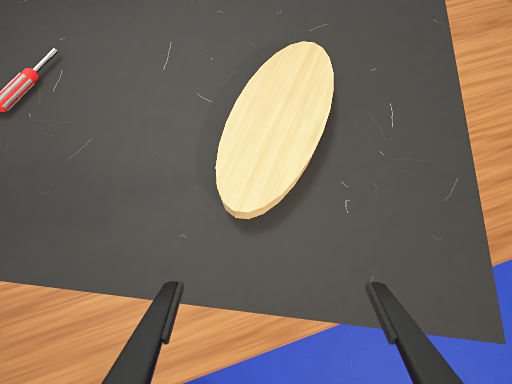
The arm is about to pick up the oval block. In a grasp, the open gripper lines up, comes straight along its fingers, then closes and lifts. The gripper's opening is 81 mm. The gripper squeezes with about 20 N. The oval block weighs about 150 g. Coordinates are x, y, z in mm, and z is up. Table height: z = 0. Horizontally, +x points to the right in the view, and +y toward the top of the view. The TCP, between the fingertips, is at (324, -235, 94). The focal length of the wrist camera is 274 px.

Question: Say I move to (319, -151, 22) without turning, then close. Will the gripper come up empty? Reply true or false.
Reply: true

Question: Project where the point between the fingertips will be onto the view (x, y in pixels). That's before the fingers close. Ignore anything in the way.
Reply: (259, 175)

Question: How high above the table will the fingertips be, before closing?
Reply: 22 mm

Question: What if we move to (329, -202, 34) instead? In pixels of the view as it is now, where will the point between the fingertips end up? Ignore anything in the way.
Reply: (273, 236)

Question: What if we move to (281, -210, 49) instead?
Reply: (199, 245)
